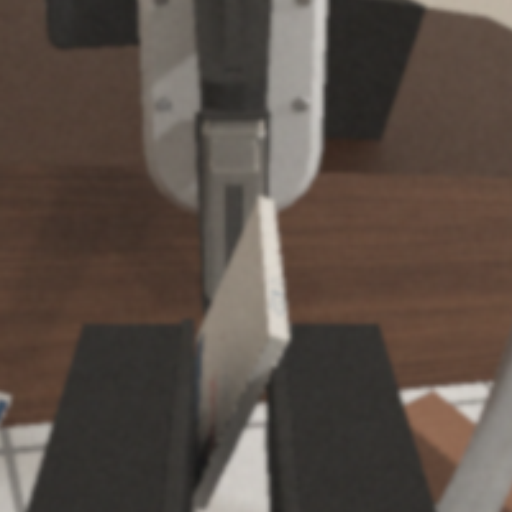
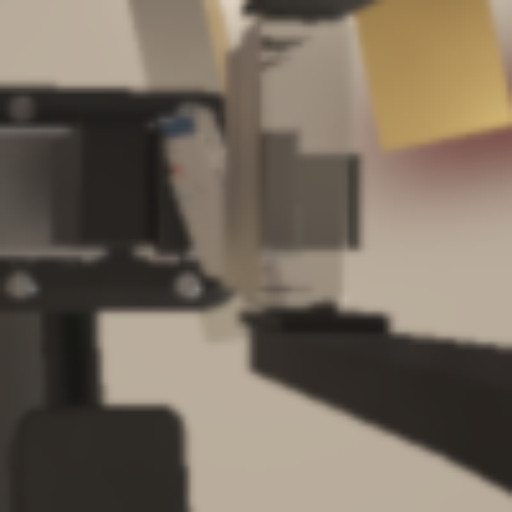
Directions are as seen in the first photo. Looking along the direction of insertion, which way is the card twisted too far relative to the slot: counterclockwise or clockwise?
clockwise

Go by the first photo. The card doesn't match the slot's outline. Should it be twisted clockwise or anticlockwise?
anticlockwise

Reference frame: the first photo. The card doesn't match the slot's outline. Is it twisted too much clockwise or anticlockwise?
clockwise

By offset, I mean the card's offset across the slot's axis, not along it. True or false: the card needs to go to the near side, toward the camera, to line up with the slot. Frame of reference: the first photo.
False

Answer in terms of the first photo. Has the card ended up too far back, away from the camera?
No

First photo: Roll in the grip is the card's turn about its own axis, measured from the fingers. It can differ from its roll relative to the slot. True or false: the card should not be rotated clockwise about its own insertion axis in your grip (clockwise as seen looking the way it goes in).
True

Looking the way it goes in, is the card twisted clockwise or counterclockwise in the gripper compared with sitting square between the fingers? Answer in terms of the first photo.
It's twisted clockwise in the gripper.
